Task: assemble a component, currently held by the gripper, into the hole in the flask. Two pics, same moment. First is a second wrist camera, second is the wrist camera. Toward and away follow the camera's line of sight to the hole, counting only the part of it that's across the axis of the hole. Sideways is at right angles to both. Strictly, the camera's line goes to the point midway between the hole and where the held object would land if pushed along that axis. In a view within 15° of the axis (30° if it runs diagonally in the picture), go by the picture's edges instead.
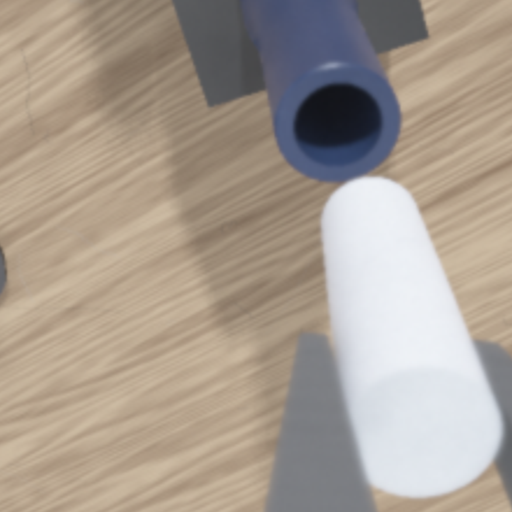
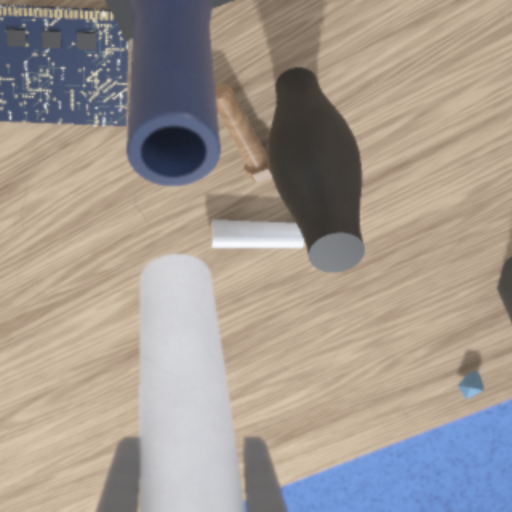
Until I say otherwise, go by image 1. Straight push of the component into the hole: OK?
Yes. It's lined up and straight, so guide it straight in.

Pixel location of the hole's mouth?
(337,125)

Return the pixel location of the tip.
(369,222)

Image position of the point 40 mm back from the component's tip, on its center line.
(415,408)

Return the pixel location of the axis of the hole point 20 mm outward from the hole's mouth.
(356,180)

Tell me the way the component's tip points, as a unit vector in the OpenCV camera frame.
[0.06, -0.43, 0.90]

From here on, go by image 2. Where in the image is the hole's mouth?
(173,152)

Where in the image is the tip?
(175,278)

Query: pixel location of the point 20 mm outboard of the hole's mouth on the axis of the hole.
(174,224)

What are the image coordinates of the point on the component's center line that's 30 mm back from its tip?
(188,453)

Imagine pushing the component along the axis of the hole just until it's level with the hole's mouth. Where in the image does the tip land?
(173,152)

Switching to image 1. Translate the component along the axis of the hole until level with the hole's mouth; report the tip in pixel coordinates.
(338,125)
